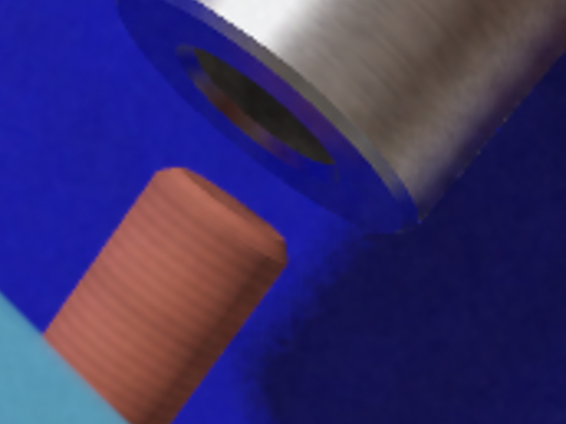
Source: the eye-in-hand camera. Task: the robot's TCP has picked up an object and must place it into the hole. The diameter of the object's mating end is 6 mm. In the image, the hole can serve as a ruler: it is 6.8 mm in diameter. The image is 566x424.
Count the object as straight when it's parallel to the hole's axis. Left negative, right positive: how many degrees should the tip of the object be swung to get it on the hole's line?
4°
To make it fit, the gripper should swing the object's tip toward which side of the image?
Right
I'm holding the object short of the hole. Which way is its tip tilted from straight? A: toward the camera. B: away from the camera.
A
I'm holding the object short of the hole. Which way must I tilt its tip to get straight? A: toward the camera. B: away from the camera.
B
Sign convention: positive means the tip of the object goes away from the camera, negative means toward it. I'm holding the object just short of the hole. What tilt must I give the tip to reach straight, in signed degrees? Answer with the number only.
16
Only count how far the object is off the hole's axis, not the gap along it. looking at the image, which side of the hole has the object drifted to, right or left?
right
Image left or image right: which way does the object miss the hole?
Image right
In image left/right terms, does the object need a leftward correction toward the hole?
Yes
